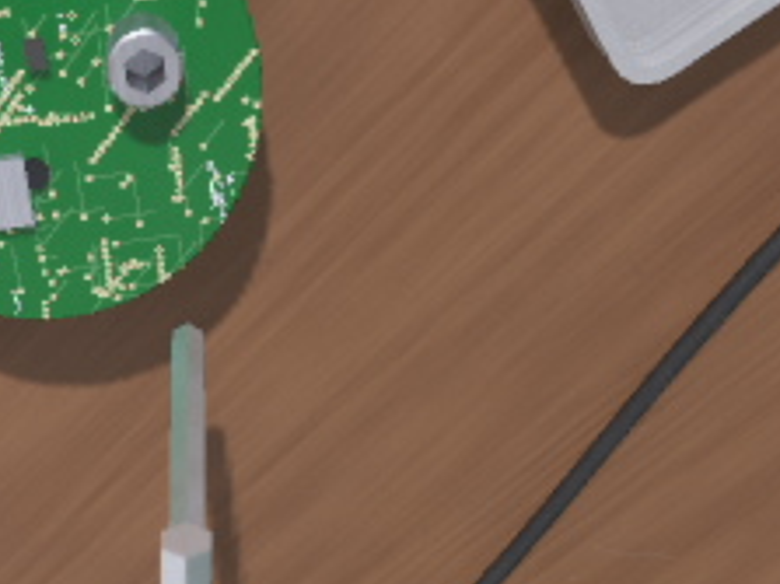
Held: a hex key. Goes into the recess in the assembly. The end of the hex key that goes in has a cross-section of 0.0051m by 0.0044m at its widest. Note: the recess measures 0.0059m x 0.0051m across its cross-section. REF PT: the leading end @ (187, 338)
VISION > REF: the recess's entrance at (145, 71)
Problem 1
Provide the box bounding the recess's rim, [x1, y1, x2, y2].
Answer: [124, 49, 165, 93]
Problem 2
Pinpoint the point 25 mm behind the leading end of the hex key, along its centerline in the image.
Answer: (187, 436)
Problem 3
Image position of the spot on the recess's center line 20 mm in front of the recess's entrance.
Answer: (156, 132)
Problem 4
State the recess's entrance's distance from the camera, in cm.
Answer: 20.4 cm
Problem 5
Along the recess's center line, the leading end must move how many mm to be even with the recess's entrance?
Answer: 3.7 mm
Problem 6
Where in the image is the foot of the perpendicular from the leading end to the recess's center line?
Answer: (147, 82)
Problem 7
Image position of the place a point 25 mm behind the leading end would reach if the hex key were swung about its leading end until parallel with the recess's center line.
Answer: (204, 432)
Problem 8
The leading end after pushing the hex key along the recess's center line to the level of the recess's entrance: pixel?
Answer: (185, 325)
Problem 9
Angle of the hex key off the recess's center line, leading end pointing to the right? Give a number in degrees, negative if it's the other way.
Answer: 5
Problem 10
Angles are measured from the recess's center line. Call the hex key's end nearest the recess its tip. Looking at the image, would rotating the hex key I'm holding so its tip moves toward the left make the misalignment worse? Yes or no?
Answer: No
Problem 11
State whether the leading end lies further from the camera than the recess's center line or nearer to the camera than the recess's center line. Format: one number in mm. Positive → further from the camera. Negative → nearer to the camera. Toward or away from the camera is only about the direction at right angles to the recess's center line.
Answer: 37.0
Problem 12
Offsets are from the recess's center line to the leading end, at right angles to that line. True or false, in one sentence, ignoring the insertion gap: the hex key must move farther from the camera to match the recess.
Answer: False, it must not move farther from the camera.
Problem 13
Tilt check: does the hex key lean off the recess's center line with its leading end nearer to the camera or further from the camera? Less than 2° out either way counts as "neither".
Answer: neither
